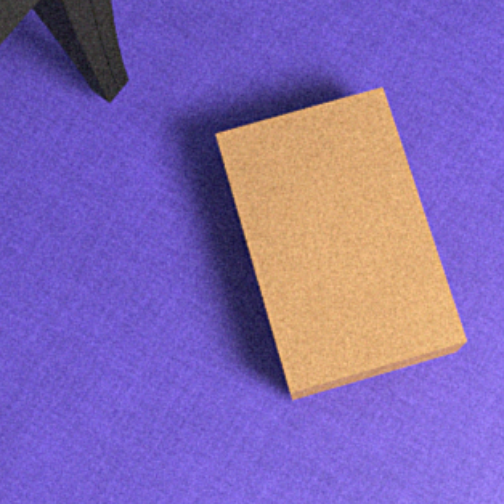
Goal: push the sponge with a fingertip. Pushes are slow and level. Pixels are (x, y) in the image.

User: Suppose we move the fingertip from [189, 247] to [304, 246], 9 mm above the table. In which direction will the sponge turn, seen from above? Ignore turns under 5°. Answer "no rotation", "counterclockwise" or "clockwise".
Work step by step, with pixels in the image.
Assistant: In the image, it goes mostly right.
The center of mass is at [337, 243].
The push's line passes through the center of mass.
Pushing right, through the center of mass, slides it with almost no turn.
Answer: no rotation
